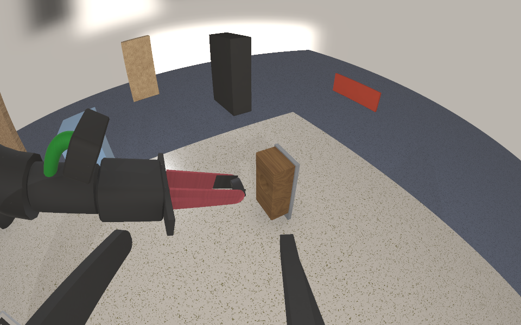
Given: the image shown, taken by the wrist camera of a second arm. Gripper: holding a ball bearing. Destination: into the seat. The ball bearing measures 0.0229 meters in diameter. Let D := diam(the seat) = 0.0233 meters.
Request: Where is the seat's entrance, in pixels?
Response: (264, 184)

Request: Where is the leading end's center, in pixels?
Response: (241, 186)

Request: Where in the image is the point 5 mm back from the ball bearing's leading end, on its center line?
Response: (237, 188)

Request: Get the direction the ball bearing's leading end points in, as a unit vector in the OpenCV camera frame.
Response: [0.90, -0.33, 0.27]

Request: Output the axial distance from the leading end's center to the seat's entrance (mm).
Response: 26

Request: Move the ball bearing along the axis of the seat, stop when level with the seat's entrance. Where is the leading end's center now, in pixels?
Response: (262, 179)

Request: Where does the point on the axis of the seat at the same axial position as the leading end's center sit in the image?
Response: (243, 192)

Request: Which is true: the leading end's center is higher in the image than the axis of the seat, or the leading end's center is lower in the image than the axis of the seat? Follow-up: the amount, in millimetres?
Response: 6 mm higher

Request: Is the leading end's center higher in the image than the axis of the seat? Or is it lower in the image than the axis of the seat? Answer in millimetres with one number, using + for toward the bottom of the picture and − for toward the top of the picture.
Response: -6

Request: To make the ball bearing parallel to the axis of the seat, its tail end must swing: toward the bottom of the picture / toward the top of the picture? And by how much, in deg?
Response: 0°

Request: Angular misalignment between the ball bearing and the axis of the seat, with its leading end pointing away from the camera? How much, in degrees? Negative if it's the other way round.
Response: -7
